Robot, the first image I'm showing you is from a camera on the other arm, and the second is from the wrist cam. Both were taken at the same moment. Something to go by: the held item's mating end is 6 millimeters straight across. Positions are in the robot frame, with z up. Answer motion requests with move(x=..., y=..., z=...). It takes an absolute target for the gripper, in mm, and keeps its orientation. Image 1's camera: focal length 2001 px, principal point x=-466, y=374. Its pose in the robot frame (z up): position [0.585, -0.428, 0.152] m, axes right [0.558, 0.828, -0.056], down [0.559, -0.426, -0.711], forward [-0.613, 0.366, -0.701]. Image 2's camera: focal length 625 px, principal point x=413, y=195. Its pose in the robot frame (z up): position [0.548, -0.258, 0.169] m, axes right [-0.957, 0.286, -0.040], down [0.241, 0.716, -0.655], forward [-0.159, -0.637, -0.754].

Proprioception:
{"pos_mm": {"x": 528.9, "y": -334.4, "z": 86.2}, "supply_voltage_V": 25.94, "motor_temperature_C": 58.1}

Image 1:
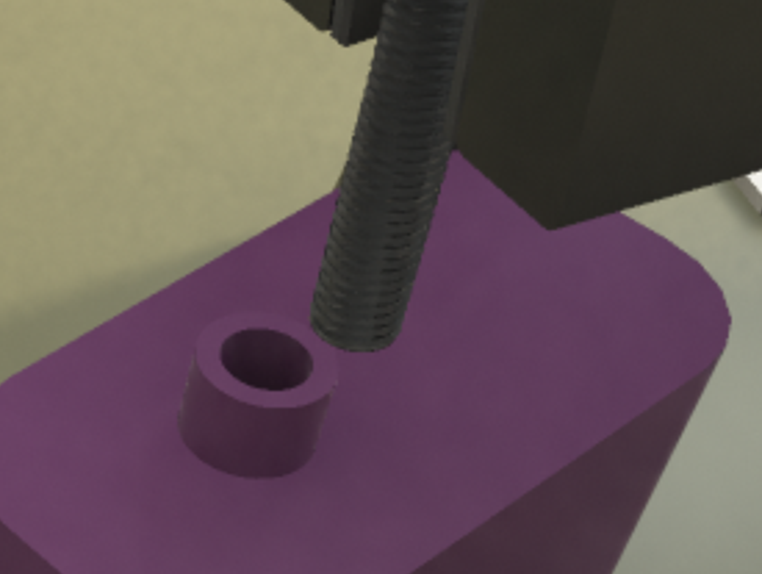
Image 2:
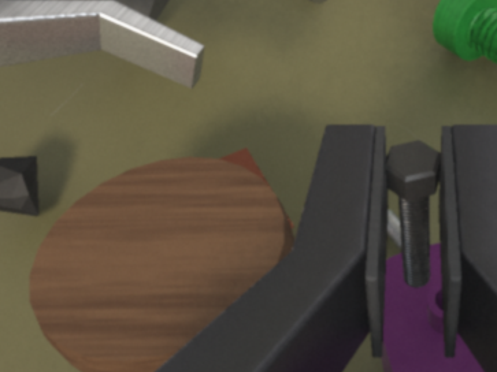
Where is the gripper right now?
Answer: {"x": 528.9, "y": -334.4, "z": 86.2}
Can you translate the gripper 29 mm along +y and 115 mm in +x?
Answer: move(x=643.9, y=-305.4, z=86.2)
